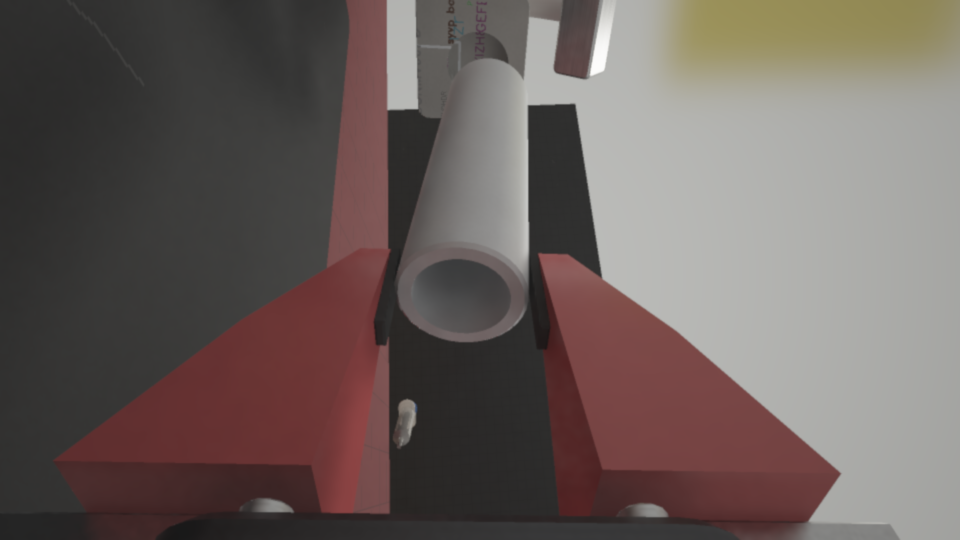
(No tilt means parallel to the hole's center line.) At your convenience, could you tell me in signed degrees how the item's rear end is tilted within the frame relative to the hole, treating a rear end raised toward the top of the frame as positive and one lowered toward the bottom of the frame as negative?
-5°
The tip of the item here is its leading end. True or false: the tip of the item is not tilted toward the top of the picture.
False
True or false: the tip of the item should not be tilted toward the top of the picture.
True
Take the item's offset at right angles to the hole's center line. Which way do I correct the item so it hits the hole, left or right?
left
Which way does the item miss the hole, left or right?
right
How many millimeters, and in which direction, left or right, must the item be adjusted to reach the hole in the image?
3.0 mm, left
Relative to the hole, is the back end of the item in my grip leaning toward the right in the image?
No
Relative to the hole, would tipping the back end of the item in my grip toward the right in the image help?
Yes
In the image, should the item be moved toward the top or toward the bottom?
Bottom
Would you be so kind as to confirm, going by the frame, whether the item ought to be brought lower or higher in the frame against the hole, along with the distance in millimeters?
Lower, 5.5 mm
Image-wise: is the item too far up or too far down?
Too far up
